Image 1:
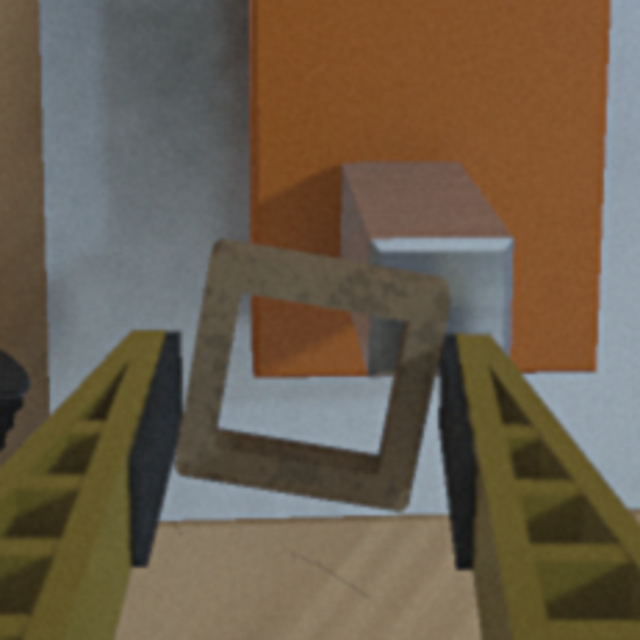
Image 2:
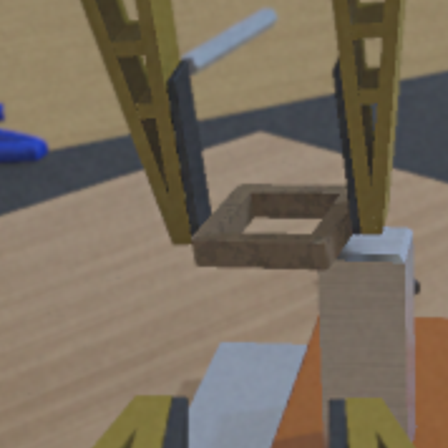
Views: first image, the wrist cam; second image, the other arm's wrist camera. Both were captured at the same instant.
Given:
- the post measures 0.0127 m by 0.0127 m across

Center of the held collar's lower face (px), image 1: (312, 366)
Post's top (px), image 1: (442, 310)
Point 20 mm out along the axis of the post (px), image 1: (477, 387)
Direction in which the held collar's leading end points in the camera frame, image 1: [0.00, -0.24, 0.97]
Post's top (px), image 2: (366, 239)
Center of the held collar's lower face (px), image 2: (283, 238)
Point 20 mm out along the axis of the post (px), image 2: (362, 109)
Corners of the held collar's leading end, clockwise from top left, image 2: (242, 209), (370, 211), (329, 271), (193, 267)
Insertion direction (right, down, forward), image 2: [0.03, 0.94, 0.33]
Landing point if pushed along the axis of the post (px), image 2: (284, 248)
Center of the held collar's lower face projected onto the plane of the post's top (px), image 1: (311, 360)
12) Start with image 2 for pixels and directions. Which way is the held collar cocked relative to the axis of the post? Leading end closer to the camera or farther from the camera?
Farther
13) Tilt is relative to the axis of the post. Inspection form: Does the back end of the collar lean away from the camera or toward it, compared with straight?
The back end leans 3° toward the camera.
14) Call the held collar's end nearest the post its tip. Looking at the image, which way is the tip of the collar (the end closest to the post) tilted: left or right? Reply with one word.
right
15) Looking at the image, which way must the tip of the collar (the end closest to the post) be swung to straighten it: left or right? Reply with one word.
left
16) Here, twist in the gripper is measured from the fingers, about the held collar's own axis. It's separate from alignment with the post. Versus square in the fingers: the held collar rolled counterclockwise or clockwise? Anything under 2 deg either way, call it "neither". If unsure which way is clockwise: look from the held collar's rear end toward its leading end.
Clockwise
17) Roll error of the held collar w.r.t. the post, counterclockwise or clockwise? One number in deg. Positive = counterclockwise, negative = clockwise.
-10
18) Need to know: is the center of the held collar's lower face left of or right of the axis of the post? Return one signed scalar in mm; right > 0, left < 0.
-12.0
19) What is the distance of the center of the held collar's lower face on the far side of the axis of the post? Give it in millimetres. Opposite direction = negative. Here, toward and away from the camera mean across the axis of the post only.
-2.5
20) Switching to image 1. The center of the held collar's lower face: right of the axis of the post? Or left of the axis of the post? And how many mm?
Left, 12.3 mm
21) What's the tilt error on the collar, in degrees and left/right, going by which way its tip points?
5° right
